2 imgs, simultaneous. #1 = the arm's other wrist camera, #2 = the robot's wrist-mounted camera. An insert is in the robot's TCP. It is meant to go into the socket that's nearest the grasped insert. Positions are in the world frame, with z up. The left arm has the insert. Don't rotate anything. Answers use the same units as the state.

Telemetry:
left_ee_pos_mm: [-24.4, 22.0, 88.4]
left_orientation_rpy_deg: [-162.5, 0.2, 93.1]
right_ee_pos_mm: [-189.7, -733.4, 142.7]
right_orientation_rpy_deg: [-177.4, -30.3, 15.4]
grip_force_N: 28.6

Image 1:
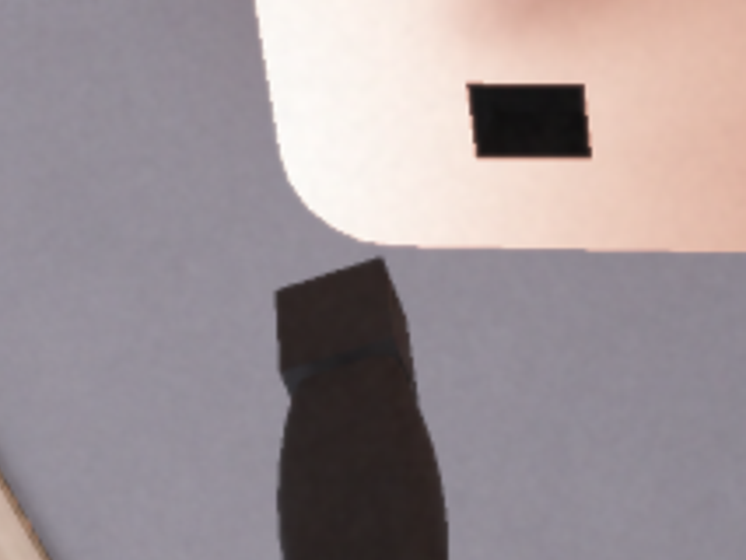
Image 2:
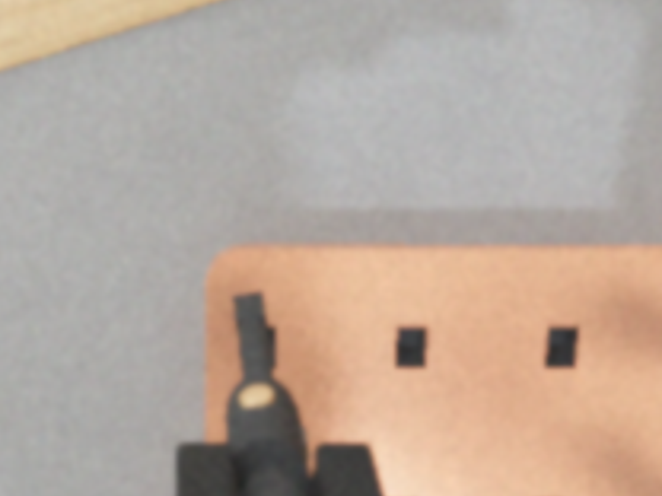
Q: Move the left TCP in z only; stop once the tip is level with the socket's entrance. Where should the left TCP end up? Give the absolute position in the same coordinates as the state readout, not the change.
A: [-24.4, 22.0, 68.6]

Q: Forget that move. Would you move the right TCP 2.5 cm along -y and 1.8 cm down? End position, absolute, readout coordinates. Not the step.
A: [-189.7, -758.4, 124.7]
